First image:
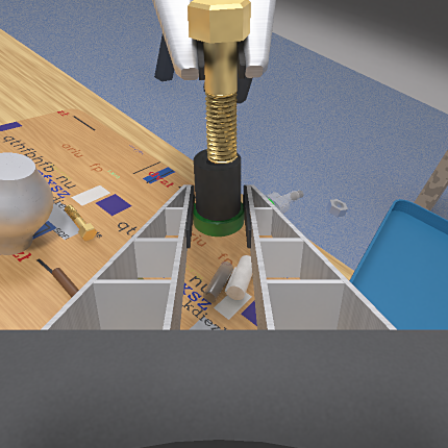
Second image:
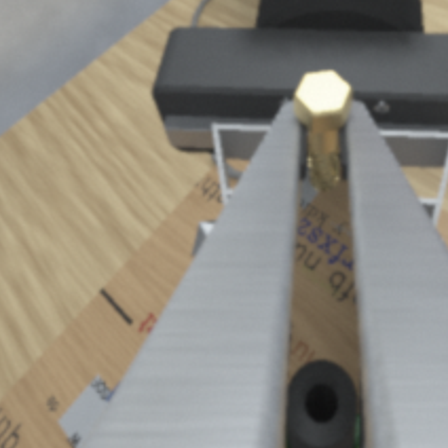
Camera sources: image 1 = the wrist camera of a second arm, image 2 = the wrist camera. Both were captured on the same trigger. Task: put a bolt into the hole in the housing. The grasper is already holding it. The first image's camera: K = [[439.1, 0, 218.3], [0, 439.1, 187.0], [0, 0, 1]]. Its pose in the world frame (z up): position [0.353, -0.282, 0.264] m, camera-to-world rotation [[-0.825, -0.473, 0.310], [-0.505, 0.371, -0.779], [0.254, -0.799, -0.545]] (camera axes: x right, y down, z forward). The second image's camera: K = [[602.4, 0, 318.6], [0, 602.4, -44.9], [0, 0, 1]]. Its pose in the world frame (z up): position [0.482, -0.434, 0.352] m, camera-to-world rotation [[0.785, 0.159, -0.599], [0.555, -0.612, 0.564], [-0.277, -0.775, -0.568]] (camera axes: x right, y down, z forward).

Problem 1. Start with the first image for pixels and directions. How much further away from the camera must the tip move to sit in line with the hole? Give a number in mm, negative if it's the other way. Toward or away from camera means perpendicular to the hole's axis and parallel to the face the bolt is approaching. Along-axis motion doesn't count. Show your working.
The first image: tip at (222, 157), hole at (217, 158)
The second image: tip at (323, 179), hole at (321, 401)
Let g be the gap along the axis, d the offset away from the first image's camera, and s the offset to the right in the first image
s ≈ 1.5 mm
In the first image it looks 0.2 mm out along the axis: 0.88 g + 0.48 d = 0.2
In the second image it looks 49.8 mm out along the axis: 0.25 g - 0.97 d + 0.07 s = 49.8
Solving: g = 24.7 mm, d = -44.9 mm
=> 44.9
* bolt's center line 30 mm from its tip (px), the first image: (220, 41)
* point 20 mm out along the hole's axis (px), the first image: (216, 108)
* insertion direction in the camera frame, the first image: [0.02, 0.84, 0.54]
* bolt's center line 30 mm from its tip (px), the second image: (323, 113)
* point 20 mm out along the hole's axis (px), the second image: (320, 373)
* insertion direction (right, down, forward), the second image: [0.01, 0.78, 0.63]
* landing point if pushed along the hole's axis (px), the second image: (323, 223)
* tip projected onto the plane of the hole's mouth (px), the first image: (223, 231)
